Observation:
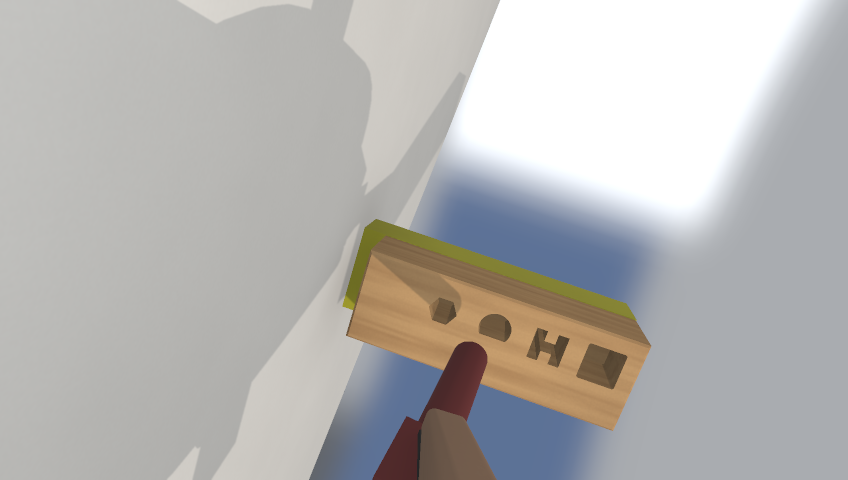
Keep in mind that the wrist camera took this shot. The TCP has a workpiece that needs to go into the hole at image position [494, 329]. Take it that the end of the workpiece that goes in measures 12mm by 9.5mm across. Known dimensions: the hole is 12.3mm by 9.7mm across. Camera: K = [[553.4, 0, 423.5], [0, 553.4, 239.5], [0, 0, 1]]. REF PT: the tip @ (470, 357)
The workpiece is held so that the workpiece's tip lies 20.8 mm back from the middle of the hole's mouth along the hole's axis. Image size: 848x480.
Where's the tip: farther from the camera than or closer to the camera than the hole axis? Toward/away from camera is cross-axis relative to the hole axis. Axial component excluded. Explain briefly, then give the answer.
Tip at (470, 357), hole at (494, 329)
Gap along the axis ≈ 20.8 mm
Pushed straight in, it lands at (474, 334)
Its miss has a component of 7.6 px farther from the camera
Scale that way ≈ 2.5 px/mm
Offset = 7.6 / 2.5 = 3.0 mm
Answer: Farther
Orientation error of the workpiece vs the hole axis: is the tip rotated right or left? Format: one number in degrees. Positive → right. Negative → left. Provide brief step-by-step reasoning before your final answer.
Tip at (470, 357)
30 mm back along its center line: (451, 402)
If it were straight, that would be at (462, 400)
The difference has a component of 11.6 px left
At about 3.47 px/mm, that's 11.6 / 3.47 = 3.3 mm
Its tail end leans asin(3.3 / 30) = 6° that way, so its tip points right
Answer: +6
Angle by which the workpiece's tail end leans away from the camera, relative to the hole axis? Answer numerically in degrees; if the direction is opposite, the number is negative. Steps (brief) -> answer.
If it were straight, the workpiece would be seen about 25° from end-on
It's seen about 28° from end-on
Its tail end leans 28 - 25 = 3° farther from the camera, so its tip points closer to the camera
Answer: +3
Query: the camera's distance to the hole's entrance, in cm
21.1 cm
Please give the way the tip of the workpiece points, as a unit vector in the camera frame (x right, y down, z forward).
[0.26, -0.24, 0.94]
